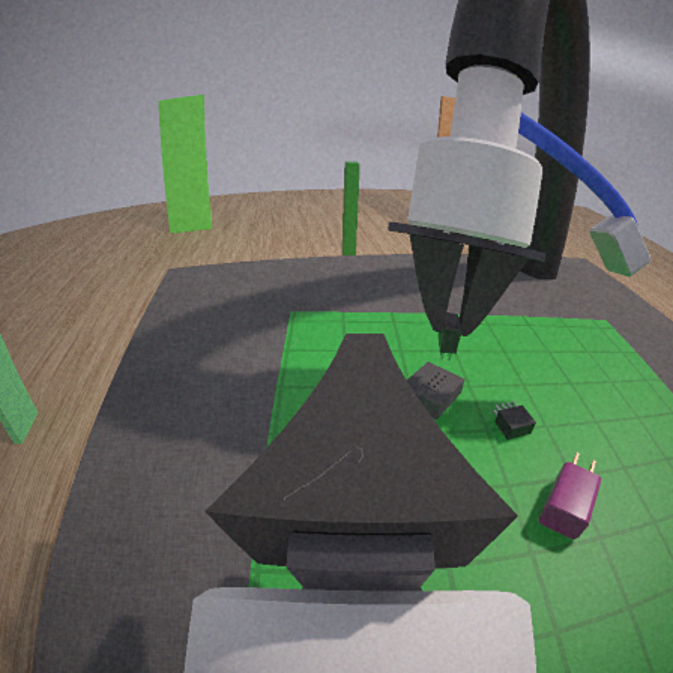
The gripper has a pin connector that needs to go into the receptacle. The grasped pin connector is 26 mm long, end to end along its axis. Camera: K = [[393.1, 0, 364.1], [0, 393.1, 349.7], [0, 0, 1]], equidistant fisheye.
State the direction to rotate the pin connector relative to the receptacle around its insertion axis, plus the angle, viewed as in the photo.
clockwise, 33.8°
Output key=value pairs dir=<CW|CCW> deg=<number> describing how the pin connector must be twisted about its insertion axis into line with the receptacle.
dir=CW deg=33.8
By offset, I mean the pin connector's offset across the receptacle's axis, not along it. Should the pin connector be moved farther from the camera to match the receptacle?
No
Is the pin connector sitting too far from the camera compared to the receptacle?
Yes
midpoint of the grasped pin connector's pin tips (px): (444, 353)
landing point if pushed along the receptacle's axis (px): (439, 376)
